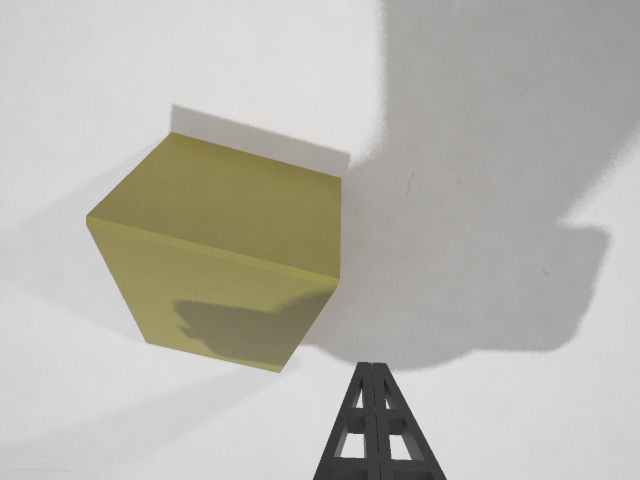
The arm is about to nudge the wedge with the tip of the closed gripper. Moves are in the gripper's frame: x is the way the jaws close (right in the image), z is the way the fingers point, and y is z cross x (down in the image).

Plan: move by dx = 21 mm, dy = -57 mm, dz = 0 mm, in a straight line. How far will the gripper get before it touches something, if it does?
All the way
